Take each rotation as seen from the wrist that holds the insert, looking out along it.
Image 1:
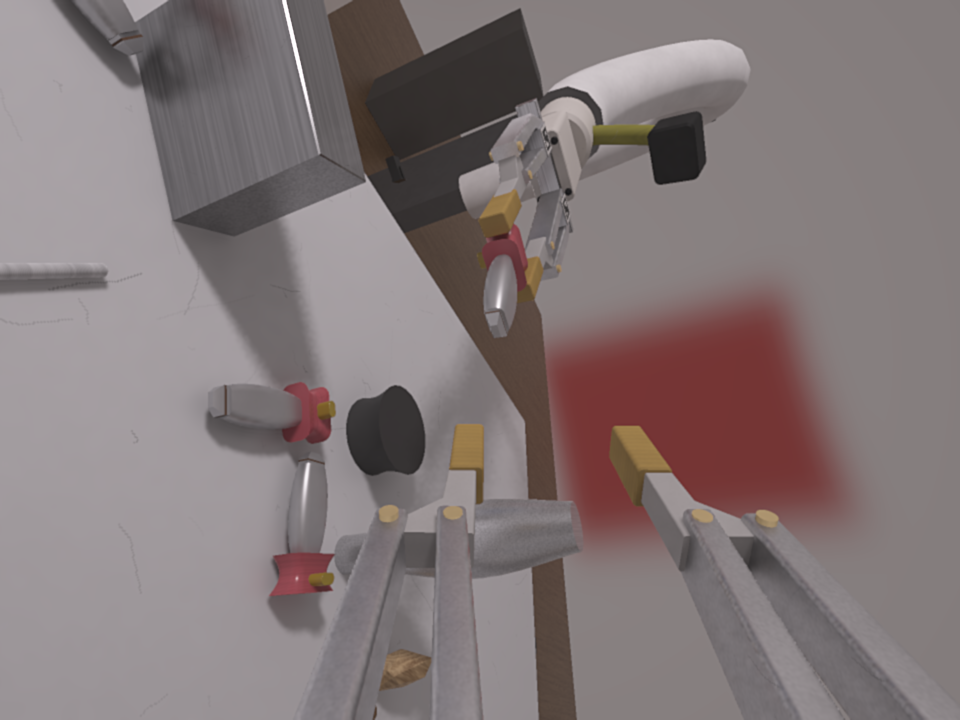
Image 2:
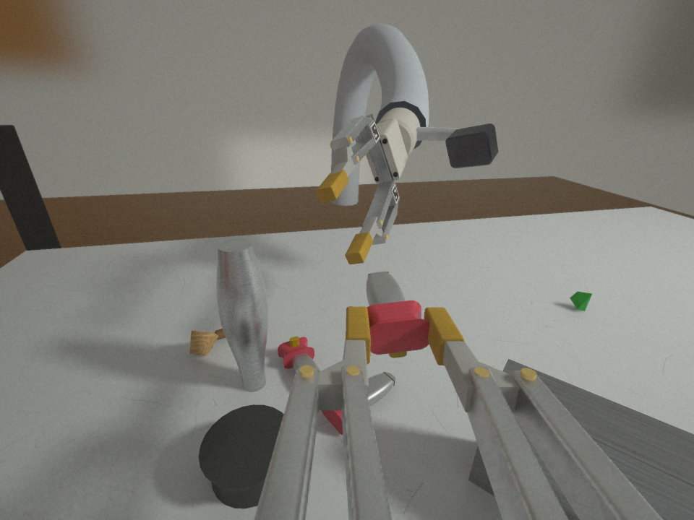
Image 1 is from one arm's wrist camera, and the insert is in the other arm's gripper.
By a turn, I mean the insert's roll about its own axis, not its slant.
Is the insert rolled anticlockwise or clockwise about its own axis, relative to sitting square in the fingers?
anticlockwise
